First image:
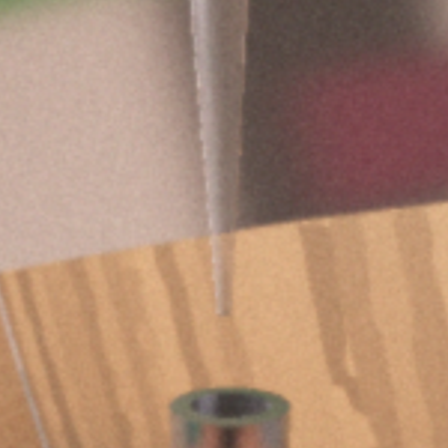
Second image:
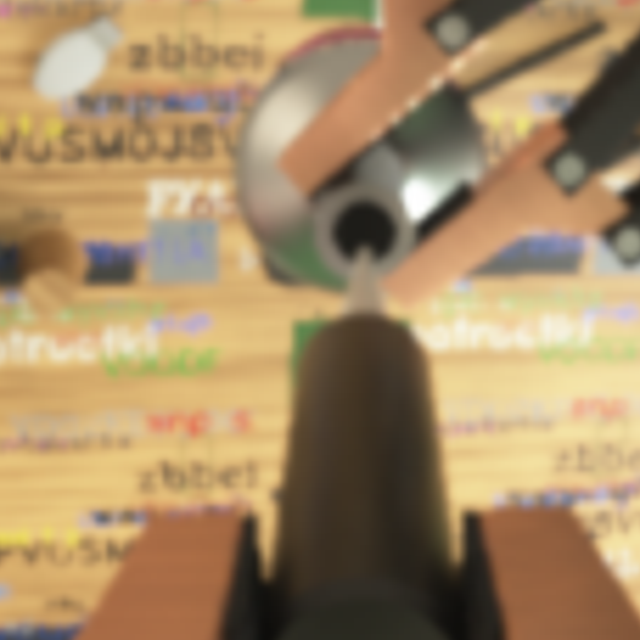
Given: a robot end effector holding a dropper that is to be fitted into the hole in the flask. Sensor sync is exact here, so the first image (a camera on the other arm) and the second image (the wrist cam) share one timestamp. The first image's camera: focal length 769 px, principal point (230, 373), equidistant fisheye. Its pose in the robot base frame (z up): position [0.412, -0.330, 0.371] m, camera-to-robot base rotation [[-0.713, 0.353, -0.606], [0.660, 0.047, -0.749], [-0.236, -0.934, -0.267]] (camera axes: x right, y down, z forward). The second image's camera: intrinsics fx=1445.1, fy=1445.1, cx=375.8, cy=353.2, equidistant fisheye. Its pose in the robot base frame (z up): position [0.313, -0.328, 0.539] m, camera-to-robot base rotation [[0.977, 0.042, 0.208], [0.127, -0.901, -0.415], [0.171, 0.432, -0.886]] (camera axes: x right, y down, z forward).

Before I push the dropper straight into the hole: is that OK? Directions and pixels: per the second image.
Not yet. Move the dropper 0.9 mm toward the top of the picture. Then slide it straight in.
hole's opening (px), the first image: (230, 404)
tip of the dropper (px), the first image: (224, 313)
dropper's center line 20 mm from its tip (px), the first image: (221, 147)
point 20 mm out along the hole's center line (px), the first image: (230, 242)
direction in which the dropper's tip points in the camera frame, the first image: [0.02, 0.97, 0.25]
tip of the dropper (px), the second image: (364, 253)
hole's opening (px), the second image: (364, 232)
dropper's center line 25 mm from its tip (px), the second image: (364, 300)
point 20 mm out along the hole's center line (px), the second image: (366, 259)
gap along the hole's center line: 11.3 mm
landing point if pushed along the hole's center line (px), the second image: (364, 238)
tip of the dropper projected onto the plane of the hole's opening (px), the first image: (224, 402)
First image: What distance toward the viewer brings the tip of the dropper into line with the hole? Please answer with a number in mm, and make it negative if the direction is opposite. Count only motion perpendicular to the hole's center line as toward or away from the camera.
+0.7
